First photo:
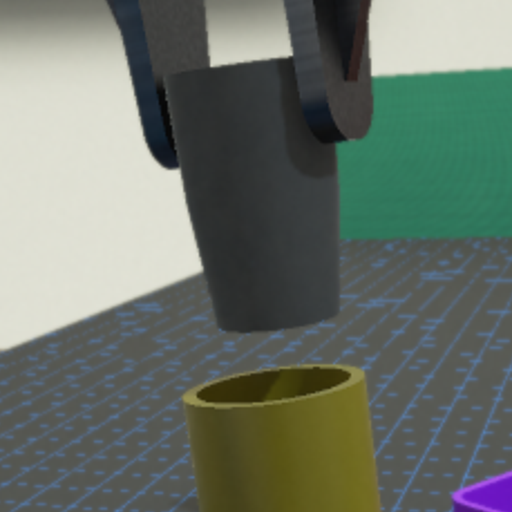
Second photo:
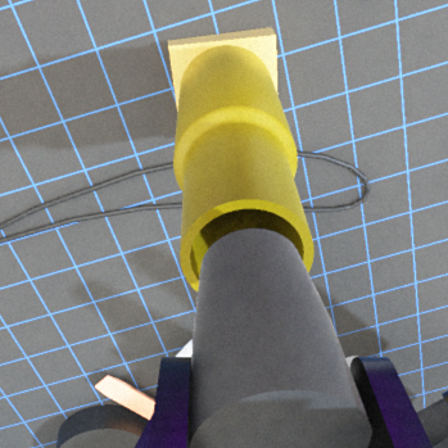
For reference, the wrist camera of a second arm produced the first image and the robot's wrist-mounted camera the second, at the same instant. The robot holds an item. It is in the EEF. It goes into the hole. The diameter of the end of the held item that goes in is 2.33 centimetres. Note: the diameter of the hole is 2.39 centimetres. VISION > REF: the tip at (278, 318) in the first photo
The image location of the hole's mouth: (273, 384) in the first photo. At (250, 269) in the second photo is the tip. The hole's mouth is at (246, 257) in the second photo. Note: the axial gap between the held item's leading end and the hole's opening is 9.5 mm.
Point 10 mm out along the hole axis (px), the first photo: (264, 320)
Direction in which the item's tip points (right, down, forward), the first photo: [0.13, 0.97, 0.22]
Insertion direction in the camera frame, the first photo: [0.14, 0.98, 0.17]
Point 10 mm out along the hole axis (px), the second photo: (250, 287)
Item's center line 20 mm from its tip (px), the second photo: (263, 348)
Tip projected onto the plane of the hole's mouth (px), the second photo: (247, 241)
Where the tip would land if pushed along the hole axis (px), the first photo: (286, 378)
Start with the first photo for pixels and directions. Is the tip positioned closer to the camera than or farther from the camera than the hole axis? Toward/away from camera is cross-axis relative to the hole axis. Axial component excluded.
Farther
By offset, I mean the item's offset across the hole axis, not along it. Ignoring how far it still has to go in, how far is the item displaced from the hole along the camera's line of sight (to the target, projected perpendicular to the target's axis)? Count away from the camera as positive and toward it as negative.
+3.5 mm
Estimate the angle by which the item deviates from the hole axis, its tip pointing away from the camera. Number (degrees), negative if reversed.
3
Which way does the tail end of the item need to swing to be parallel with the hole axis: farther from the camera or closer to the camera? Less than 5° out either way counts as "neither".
neither
